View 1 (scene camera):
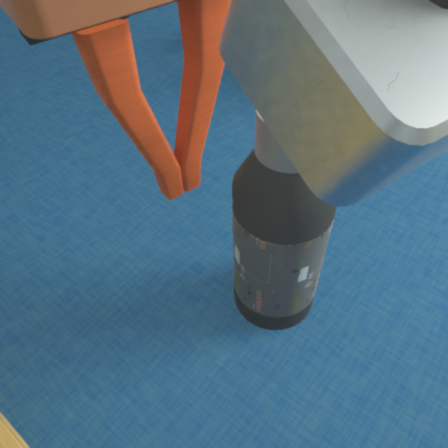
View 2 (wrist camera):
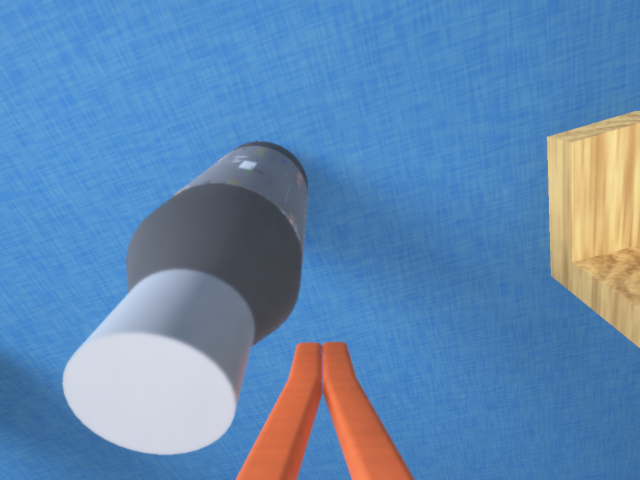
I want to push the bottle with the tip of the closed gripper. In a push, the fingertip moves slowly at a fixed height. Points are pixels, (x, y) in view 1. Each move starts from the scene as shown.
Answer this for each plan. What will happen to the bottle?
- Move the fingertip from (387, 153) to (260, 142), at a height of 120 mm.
It starts to tip over.
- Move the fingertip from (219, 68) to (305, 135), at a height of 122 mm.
It starts to tip over.
